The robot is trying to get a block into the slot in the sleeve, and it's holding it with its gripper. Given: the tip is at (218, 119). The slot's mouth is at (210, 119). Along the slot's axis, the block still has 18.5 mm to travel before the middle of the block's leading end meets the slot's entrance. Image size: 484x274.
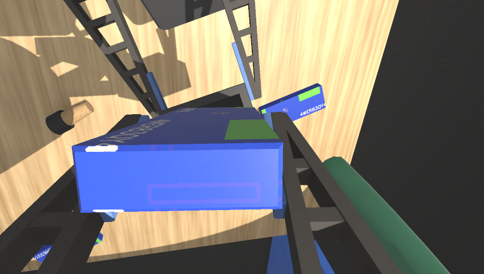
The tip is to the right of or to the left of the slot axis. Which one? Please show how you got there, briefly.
Tip at (218, 119), slot at (210, 119)
Gap along the axis ≈ 18.5 mm
Pushed straight in, it lands at (221, 115)
Its miss has a component of 10.8 px right
Scale that way ≈ 2.0 px/mm
Offset = 10.8 / 2.0 = 5.4 mm
So: right

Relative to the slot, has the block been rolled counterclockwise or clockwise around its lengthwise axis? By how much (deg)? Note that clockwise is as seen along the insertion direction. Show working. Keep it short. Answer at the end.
Across its tip, its midline runs from (184, 119) to (252, 118)
Matched to the slot, that would run from (186, 130) to (250, 108)
So it's rolled about 18° clockwise
So: clockwise, 18°

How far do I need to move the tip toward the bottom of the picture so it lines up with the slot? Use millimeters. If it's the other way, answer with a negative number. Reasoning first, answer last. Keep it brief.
Tip at (218, 119), slot at (210, 119)
Gap along the axis ≈ 18.5 mm
Pushed straight in, it lands at (221, 115)
Its miss has a component of 3.9 px toward the top of the picture
Scale that way ≈ 2.0 px/mm
Offset = 3.9 / 2.0 = 2.0 mm
So: 2.0
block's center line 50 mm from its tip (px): (203, 141)
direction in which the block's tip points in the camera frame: [-0.01, -0.18, 0.98]
